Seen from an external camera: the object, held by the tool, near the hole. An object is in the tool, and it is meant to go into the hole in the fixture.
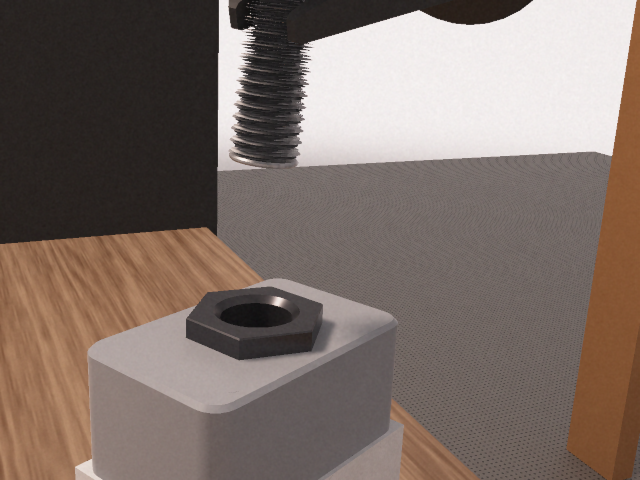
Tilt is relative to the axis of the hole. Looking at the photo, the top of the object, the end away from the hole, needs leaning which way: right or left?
left
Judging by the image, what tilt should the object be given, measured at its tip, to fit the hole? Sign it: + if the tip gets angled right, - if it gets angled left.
5°
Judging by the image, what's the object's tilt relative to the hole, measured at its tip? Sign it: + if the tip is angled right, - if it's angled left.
-5°
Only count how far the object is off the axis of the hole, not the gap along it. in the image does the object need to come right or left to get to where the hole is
left
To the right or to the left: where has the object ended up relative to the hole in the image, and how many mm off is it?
To the right, 0.8 mm
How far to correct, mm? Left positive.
0.8 mm
